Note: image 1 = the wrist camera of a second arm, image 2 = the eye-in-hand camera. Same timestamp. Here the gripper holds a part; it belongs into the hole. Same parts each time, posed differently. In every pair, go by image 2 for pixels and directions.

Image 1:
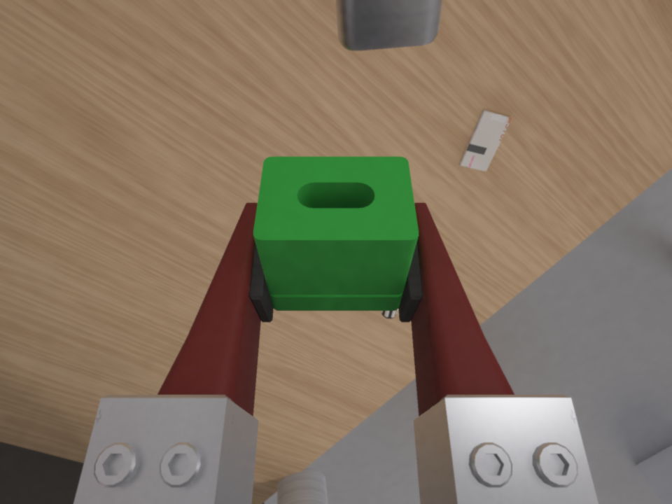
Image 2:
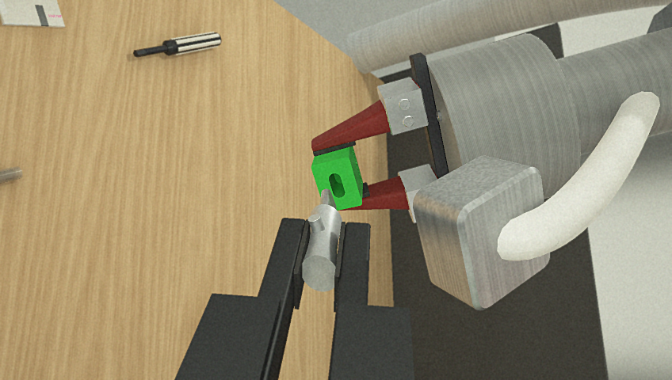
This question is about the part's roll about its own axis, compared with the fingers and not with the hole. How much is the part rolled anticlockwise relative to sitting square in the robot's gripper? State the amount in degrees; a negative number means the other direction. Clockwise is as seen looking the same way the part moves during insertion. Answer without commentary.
19
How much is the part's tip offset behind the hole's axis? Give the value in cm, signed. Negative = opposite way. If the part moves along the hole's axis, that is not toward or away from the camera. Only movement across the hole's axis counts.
-0.52
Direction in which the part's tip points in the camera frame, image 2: [0.05, -0.50, 0.87]

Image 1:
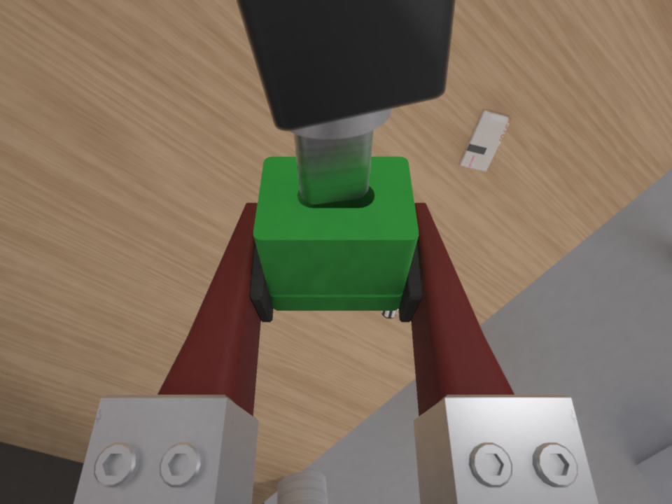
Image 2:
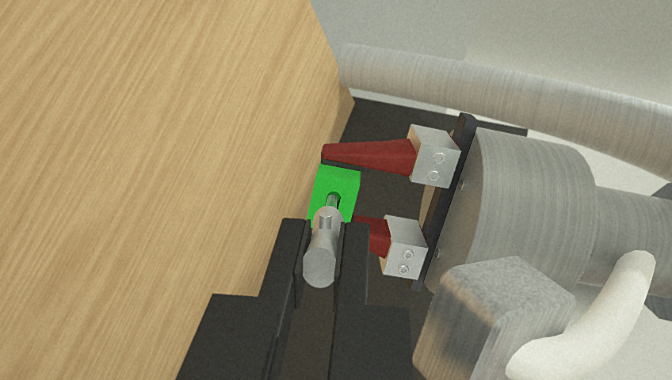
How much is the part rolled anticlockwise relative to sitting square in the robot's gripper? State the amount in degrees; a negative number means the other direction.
0
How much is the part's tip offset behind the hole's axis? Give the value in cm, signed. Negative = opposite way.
0.03
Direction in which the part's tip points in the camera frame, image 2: [0.08, -0.40, 0.92]
